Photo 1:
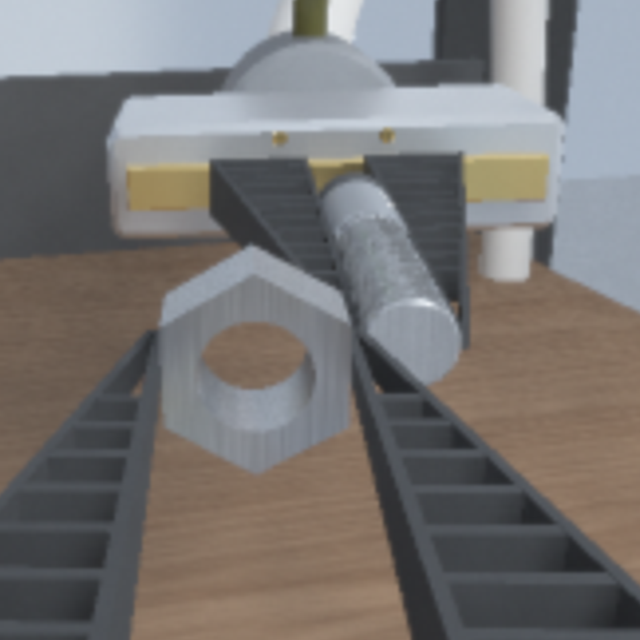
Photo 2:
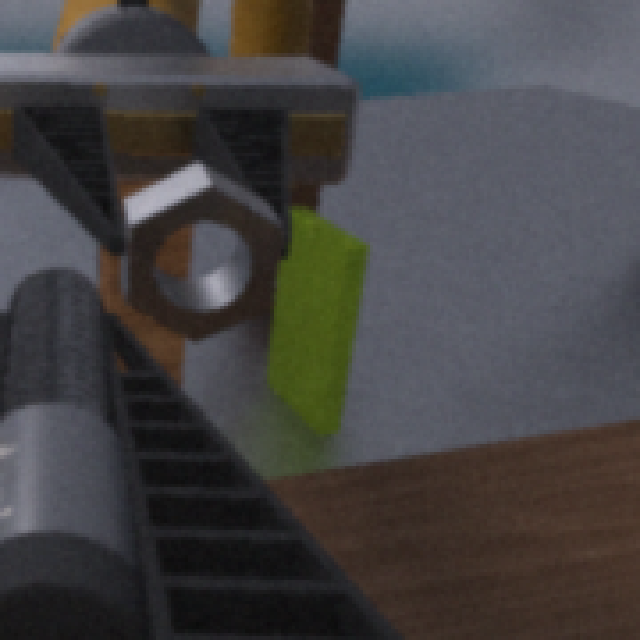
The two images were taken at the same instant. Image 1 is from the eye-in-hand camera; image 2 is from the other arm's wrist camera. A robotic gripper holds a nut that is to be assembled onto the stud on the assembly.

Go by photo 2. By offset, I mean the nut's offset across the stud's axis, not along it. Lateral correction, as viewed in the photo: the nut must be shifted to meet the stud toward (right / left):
Left
